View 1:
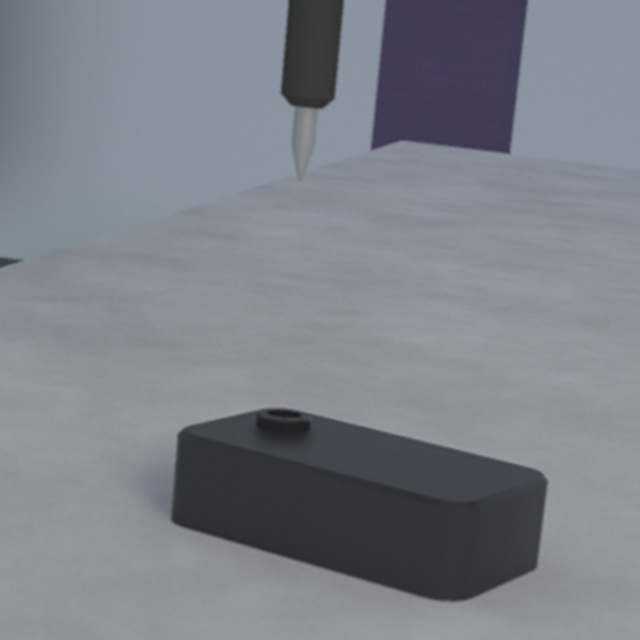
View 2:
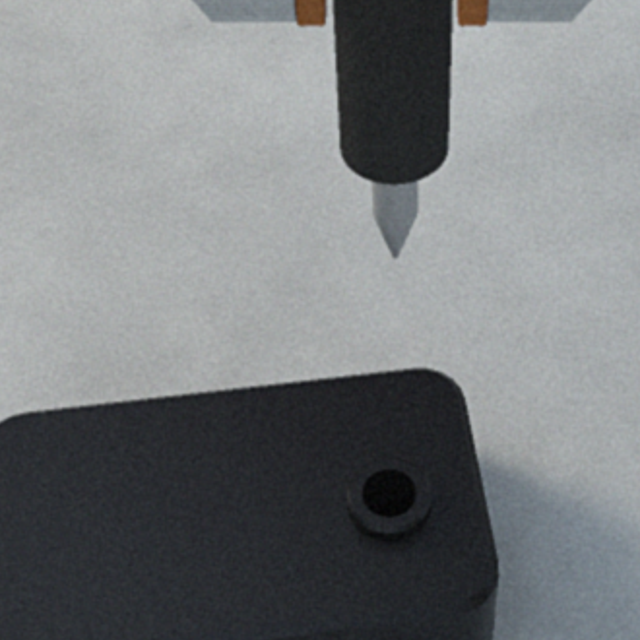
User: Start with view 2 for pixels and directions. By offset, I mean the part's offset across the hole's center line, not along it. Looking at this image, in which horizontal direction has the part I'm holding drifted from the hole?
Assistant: To the right.
